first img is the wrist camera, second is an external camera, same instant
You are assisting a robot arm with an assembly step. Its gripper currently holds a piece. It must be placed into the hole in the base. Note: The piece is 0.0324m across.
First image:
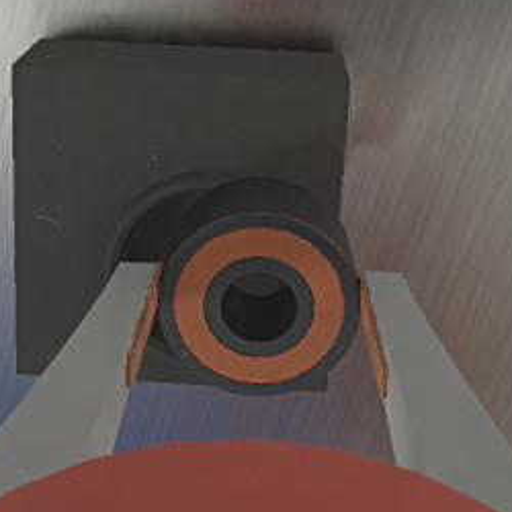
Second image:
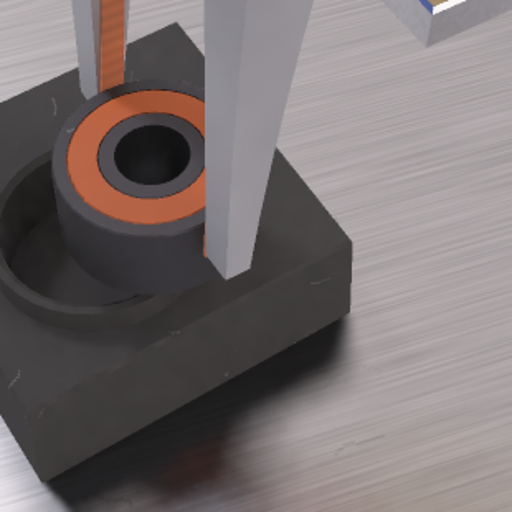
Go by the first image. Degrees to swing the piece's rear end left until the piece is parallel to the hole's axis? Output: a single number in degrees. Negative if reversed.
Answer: 0
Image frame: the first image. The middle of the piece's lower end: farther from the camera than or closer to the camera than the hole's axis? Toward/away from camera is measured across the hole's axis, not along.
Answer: closer
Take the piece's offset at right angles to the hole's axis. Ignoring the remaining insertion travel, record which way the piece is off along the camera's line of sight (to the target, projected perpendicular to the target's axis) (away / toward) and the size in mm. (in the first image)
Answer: Toward, 7.7 mm
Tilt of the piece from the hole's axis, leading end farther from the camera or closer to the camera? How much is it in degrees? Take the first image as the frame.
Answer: farther, 1°
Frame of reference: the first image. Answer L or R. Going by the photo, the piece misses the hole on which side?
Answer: R
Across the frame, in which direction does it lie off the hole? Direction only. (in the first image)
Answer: right
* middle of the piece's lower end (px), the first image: (260, 264)
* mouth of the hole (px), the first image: (205, 277)
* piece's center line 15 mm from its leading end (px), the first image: (259, 304)
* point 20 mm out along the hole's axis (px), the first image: (197, 332)
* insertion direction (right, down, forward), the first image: [0.03, -0.26, 0.97]
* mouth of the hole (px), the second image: (95, 220)
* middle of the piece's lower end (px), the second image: (157, 213)
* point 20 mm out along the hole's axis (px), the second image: (84, 149)
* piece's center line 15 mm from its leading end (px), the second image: (152, 159)
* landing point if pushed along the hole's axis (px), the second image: (160, 241)
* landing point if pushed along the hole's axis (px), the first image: (260, 244)
